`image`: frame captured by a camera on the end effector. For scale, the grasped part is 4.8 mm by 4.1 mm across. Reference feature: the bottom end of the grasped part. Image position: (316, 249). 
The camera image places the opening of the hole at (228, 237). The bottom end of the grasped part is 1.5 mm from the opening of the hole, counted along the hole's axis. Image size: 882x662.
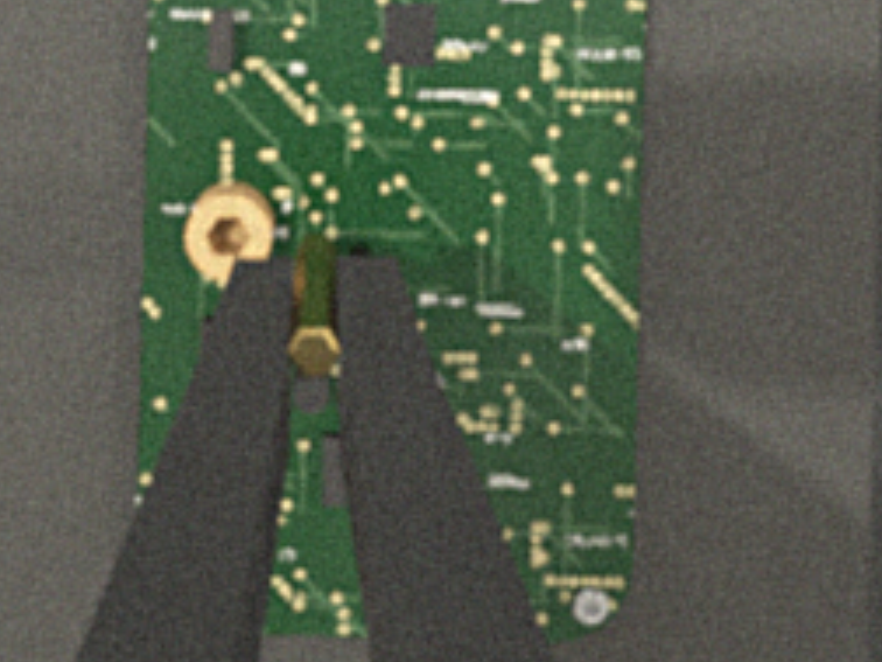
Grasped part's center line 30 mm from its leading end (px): (314, 326)
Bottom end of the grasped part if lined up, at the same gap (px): (227, 241)
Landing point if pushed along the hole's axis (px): (316, 245)
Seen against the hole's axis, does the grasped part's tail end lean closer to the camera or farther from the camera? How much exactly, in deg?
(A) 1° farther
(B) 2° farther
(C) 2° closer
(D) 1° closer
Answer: C
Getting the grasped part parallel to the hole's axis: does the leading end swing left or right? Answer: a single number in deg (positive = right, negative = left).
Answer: 0
